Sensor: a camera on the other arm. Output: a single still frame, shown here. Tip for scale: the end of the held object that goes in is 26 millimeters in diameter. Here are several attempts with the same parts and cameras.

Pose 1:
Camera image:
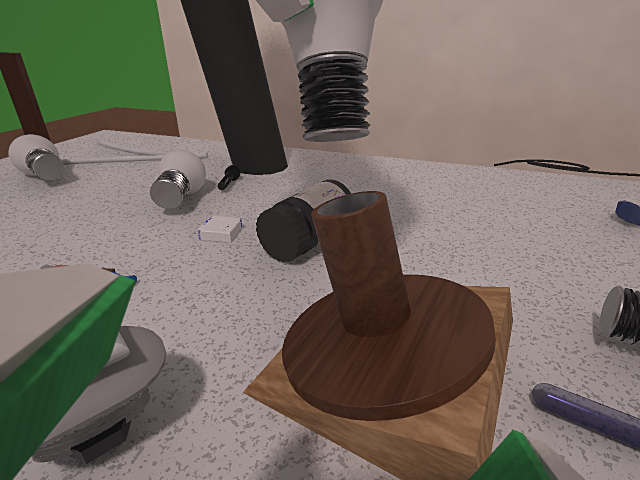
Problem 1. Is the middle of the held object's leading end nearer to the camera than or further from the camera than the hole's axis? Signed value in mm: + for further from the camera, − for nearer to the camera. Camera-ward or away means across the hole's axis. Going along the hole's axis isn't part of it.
-8.5
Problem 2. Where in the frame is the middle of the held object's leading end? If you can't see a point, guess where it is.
[336, 137]

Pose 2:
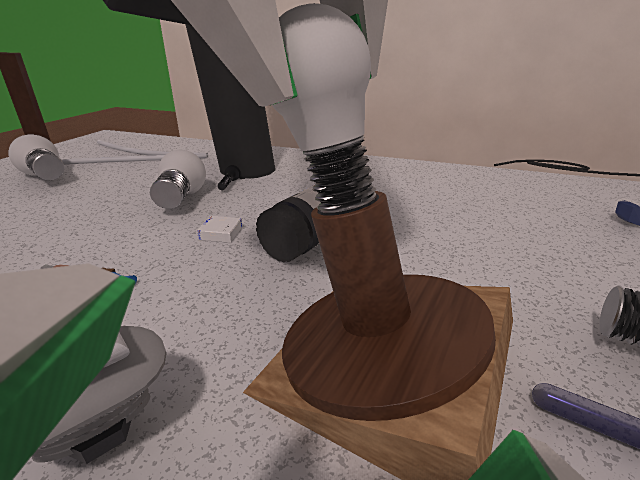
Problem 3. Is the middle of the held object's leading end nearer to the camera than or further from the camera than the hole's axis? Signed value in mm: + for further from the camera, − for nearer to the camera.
-0.2
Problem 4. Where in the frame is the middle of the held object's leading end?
[347, 203]

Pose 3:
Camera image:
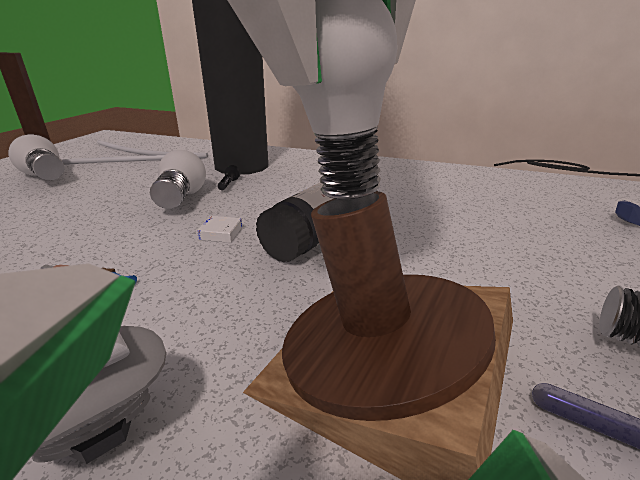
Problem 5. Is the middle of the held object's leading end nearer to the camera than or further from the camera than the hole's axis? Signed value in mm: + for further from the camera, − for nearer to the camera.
+4.5
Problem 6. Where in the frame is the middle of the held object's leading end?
[350, 188]

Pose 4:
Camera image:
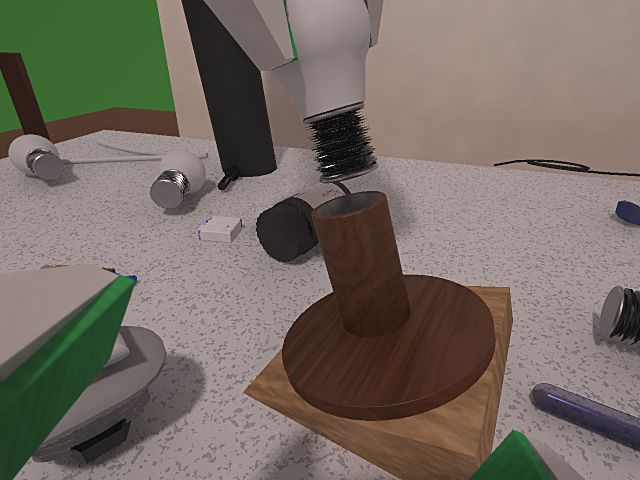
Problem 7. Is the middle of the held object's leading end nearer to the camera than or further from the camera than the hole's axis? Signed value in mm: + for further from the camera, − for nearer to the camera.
+1.0
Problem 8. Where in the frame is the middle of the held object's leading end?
[349, 174]

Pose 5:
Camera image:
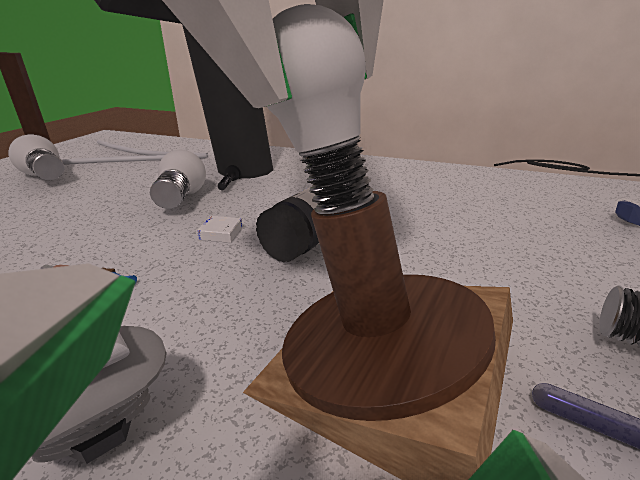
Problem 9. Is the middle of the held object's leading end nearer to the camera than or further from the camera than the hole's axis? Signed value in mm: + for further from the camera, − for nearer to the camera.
-1.8
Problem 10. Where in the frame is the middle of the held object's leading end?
[344, 204]

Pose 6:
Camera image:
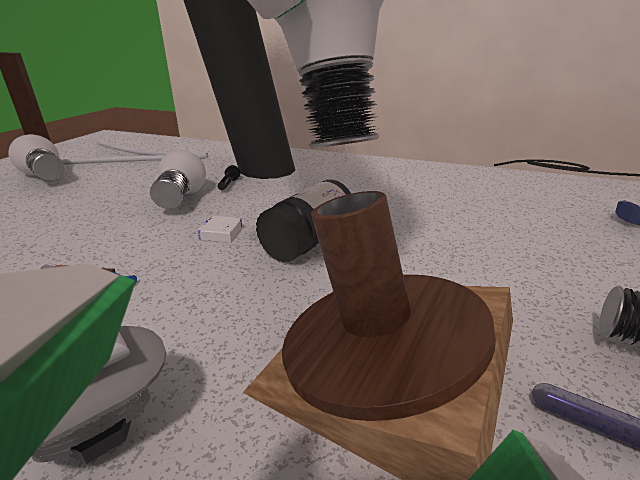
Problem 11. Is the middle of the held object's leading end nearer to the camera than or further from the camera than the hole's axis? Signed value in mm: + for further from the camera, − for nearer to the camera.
-15.7
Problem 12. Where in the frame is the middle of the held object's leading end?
[344, 143]

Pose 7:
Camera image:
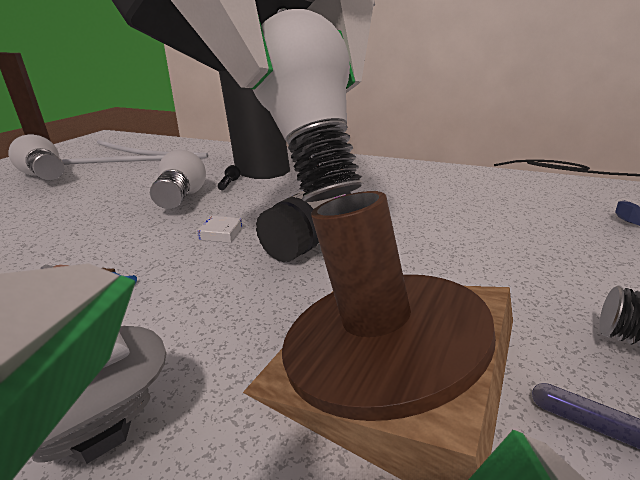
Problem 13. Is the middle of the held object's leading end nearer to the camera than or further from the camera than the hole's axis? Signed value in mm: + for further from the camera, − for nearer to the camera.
-4.6
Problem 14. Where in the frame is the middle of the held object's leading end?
[333, 193]

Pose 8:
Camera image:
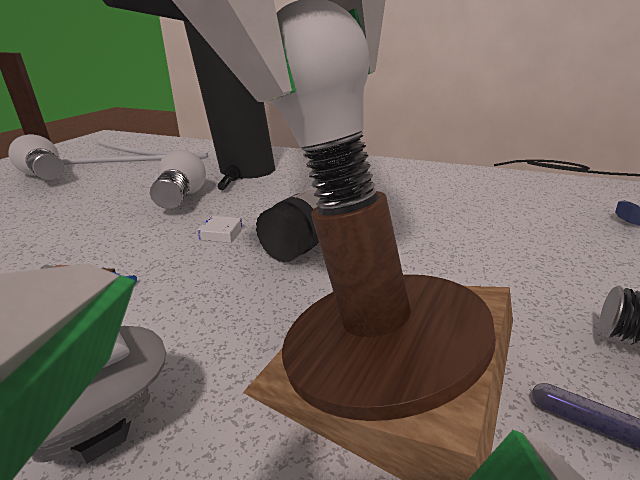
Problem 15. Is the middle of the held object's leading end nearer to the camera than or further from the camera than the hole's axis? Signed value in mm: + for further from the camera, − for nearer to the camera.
0.0
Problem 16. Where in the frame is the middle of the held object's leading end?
[346, 199]
